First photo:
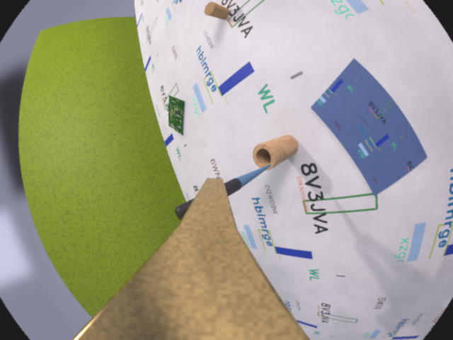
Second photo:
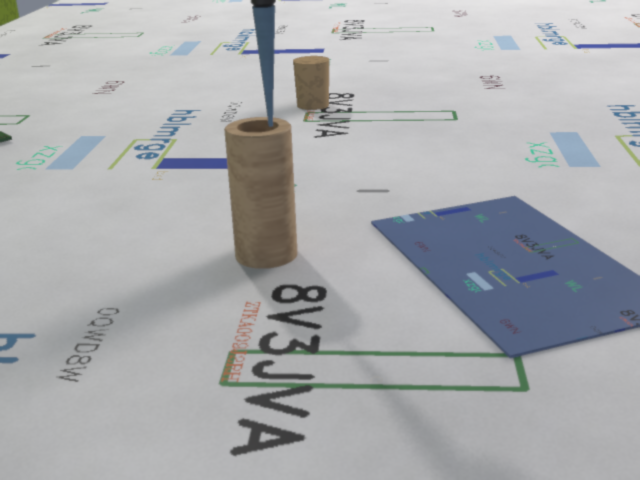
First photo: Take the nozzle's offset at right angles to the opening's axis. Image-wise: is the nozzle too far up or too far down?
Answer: Too far down

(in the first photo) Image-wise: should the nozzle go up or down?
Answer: Up

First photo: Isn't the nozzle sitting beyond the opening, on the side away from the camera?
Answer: No

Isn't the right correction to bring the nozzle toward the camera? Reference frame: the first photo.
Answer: No

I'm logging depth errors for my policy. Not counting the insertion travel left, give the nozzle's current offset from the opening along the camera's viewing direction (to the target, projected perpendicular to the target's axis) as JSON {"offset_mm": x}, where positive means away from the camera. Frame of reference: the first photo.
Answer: {"offset_mm": -3.5}
